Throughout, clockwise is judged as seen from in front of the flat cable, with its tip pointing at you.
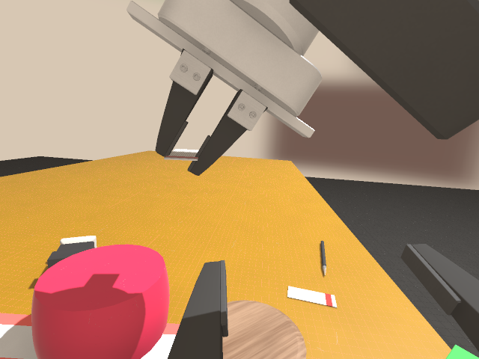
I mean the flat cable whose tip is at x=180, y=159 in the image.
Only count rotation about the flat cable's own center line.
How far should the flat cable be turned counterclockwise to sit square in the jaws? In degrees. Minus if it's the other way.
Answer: -29
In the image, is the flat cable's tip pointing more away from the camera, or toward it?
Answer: toward
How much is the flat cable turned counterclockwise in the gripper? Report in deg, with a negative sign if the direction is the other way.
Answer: 29
